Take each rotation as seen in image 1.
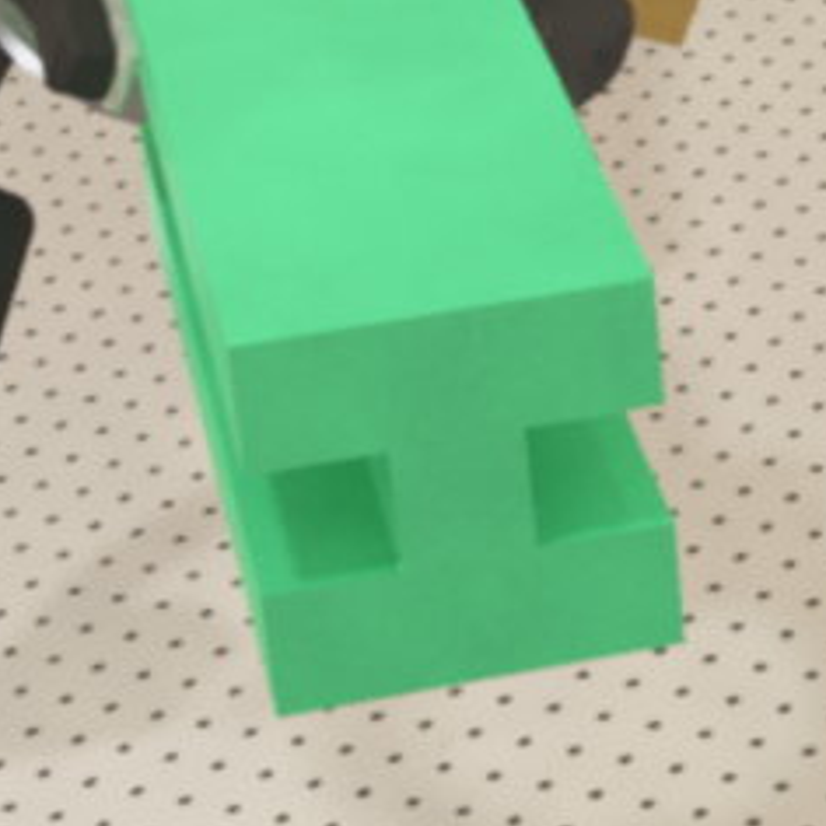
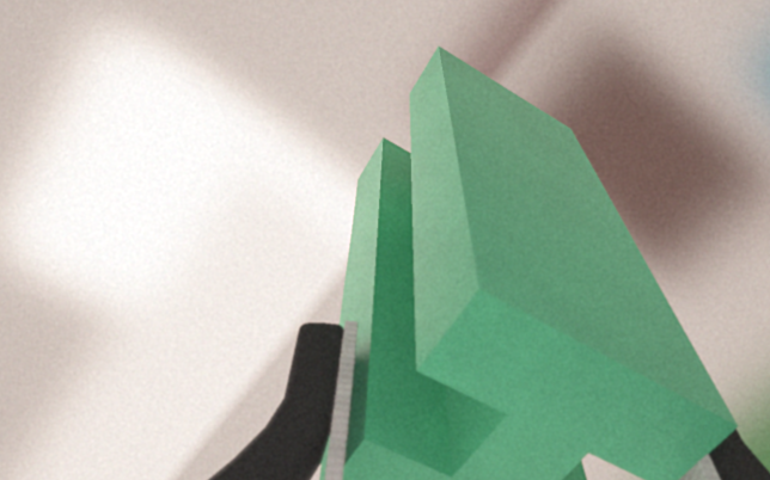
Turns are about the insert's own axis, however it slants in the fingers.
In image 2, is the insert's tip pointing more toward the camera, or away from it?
away

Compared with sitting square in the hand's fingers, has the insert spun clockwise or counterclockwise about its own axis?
counterclockwise
